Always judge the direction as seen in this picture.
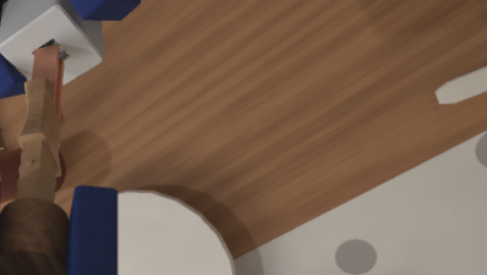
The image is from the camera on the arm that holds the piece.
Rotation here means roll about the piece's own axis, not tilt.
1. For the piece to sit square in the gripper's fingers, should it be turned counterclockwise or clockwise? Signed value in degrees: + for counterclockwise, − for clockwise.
-22

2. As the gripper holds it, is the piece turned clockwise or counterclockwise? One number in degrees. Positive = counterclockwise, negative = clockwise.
22
